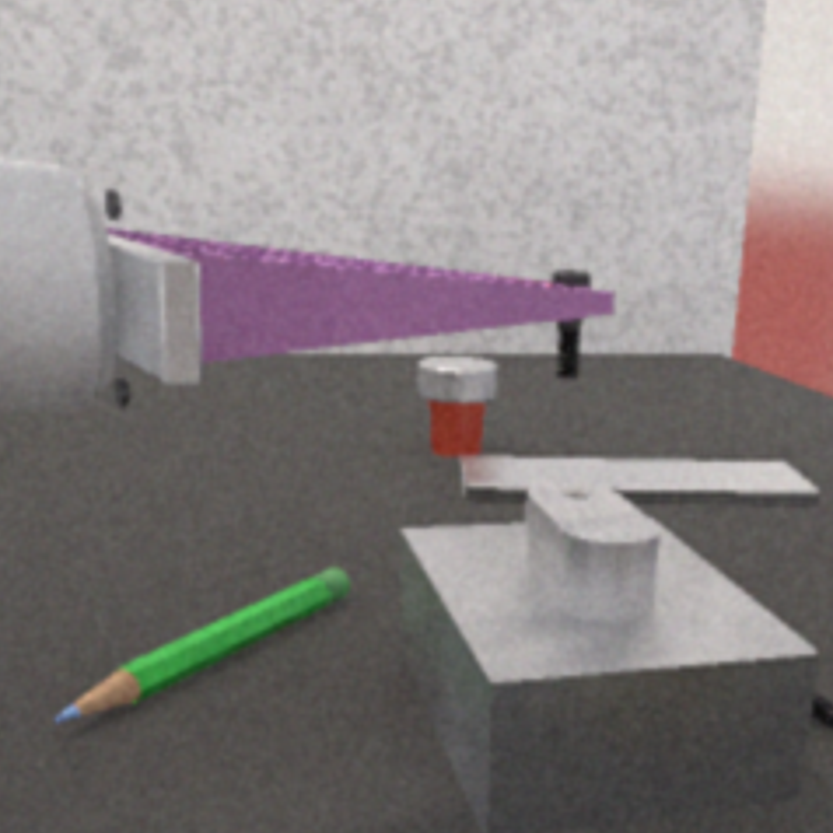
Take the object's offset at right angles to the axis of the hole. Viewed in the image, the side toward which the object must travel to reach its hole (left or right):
Right

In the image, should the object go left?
No

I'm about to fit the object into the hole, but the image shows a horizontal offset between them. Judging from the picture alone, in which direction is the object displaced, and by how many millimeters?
Left, 3.9 mm.
